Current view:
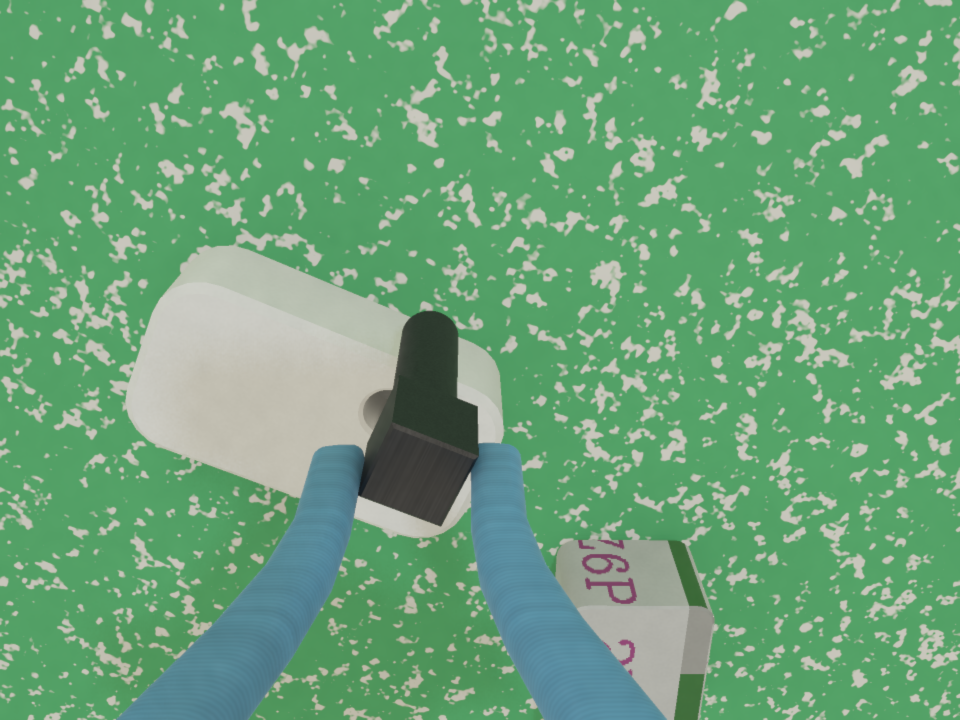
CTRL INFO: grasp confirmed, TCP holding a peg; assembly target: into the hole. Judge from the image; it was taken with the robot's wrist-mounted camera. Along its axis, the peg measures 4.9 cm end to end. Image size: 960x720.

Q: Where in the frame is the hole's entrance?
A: x=388, y=415
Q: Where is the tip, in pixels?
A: x=430, y=337
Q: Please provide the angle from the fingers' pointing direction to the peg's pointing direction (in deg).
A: 0
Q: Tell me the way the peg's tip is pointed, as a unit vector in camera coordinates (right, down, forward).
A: [-0.01, -0.42, 0.91]
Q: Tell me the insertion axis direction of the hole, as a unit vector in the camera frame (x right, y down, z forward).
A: [-0.01, -0.42, 0.91]
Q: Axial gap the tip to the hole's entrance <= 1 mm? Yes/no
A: no
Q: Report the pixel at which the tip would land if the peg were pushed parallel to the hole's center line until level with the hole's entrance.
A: x=432, y=313
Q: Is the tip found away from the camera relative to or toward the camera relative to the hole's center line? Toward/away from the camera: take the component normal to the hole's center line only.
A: toward
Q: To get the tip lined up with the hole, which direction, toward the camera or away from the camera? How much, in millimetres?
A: 24.0 mm away
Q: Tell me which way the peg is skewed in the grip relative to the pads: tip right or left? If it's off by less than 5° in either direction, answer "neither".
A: neither
